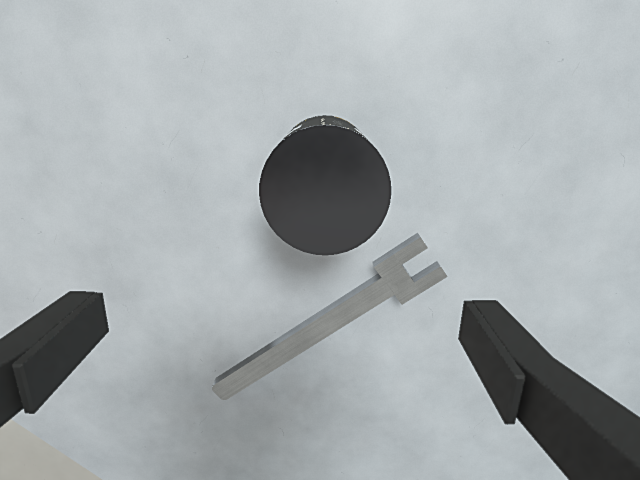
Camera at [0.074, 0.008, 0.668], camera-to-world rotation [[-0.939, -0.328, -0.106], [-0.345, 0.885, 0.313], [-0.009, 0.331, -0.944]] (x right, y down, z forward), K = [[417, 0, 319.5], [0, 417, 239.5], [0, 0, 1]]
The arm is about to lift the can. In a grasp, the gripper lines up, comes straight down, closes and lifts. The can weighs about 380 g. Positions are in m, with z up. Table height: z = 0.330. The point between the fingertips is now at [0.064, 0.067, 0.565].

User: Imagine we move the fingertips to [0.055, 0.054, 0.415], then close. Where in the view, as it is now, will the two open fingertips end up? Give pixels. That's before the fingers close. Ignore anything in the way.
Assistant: [246, 178] and [407, 181]

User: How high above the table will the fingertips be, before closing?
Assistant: 0.085 m

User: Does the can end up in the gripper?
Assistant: Yes

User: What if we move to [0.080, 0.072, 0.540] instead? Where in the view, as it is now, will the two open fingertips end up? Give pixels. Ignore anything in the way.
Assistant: [94, 274] and [387, 280]

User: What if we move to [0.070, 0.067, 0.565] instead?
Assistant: [87, 305] and [442, 313]

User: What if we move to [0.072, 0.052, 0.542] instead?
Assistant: [126, 231] and [435, 238]

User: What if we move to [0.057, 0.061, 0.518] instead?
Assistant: [188, 245] and [445, 251]

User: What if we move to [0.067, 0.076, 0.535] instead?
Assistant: [135, 288] and [414, 295]

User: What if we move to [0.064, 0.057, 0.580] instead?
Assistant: [83, 309] and [498, 318]

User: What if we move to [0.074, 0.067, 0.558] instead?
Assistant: [84, 288] and [420, 295]

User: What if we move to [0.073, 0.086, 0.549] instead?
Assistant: [93, 328] and [393, 335]
